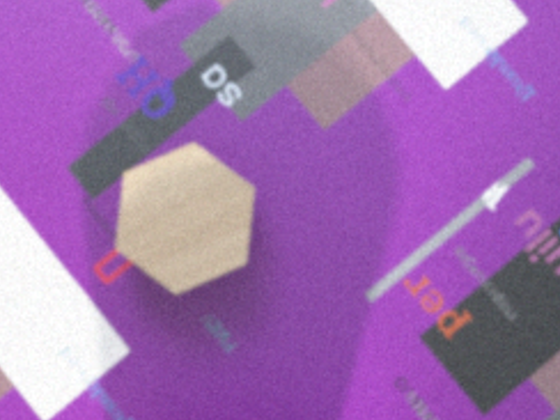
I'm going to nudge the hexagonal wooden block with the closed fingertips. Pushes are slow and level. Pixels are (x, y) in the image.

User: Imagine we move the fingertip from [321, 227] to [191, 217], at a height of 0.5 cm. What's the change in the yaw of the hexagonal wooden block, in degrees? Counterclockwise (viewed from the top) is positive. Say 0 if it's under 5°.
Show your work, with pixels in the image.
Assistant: In the image, it goes mostly left.
The center of mass is at [186, 217].
The push's line passes through the center of mass.
Pushing left, through the center of mass, slides it with almost no turn.
Answer: 0
